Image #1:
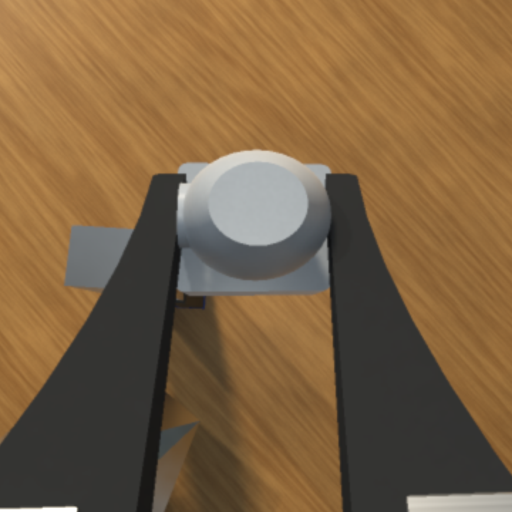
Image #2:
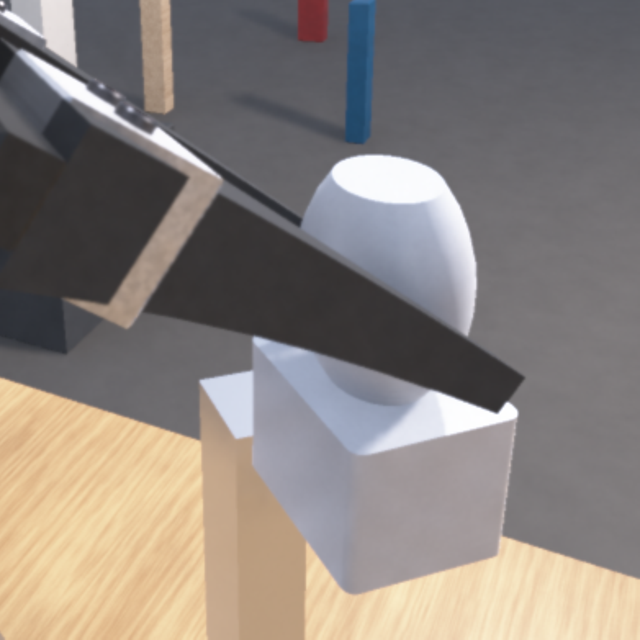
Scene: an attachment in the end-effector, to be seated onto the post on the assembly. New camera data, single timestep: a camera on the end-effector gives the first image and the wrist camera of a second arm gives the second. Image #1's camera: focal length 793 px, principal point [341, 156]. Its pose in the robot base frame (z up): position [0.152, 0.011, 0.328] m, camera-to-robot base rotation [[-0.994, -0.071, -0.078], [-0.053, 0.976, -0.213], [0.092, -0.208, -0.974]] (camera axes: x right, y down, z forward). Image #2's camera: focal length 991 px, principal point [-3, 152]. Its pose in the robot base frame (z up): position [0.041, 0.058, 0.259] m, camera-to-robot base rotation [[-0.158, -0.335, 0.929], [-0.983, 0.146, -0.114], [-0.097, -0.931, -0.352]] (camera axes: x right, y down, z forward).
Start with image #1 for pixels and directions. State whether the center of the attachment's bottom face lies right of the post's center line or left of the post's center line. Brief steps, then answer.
Leading end at [252, 239], post at [110, 257]
Gap along the axis ≈ 0.7 mm
Pushed straight on, it lands at [252, 239]
Its miss has a component of 141.5 px right
Scale that way ≈ 4.53 px/mm
Offset = 141.5 / 4.53 = 31.2 mm
=> right

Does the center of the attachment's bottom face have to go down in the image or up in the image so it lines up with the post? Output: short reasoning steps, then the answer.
Leading end at [252, 239], post at [110, 257]
Gap along the axis ≈ 0.7 mm
Pushed straight on, it lands at [252, 239]
Its miss has a component of 19.3 px up in the image
Scale that way ≈ 4.49 px/mm
Offset = 19.3 / 4.49 = 4.3 mm
=> down

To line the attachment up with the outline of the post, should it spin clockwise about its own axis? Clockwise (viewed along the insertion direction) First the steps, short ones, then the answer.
Across its leading end, its midline runs from [184, 239] to [319, 239]
Matched to the post, that would run from [185, 234] to [319, 243]
So it's rolled about 4° counterclockwise
=> yes
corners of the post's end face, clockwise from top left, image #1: [71, 225], [156, 230], [149, 290], [64, 285]
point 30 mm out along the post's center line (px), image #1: [79, 244]
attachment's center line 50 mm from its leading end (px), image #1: [257, 208]
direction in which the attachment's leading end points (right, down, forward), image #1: [-0.12, 0.20, 0.97]
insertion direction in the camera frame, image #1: [-0.09, 0.21, 0.97]
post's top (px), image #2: [251, 401]
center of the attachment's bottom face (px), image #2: [367, 505]
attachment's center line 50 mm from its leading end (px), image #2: [384, 216]
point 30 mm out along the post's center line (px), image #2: [250, 255]
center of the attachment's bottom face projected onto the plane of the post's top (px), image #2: [366, 508]
